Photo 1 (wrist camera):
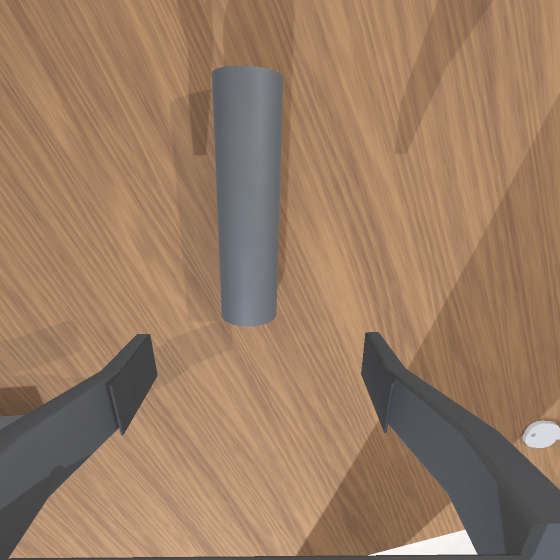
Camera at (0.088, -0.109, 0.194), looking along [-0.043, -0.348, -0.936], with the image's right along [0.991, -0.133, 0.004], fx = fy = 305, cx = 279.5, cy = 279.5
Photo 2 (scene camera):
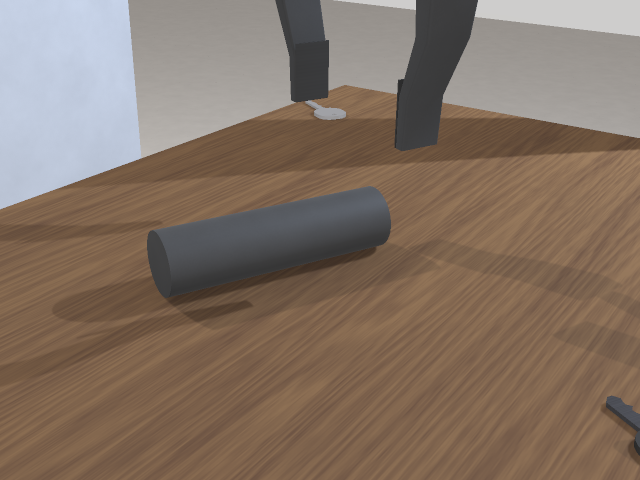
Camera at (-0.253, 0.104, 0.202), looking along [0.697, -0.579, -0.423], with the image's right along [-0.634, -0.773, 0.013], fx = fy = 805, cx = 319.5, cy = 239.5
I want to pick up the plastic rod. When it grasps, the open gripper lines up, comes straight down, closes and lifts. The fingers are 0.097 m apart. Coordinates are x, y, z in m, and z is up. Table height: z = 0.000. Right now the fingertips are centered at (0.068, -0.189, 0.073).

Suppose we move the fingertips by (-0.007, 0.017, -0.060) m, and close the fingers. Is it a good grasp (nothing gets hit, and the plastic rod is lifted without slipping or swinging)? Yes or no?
Yes

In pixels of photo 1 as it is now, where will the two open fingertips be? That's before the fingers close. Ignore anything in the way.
(172, 277) and (326, 276)

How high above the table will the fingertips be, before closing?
0.013 m

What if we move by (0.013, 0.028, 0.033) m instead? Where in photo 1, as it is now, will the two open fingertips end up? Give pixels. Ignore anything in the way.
(129, 339) and (423, 336)

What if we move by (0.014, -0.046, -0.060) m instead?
(224, 358) and (363, 357)
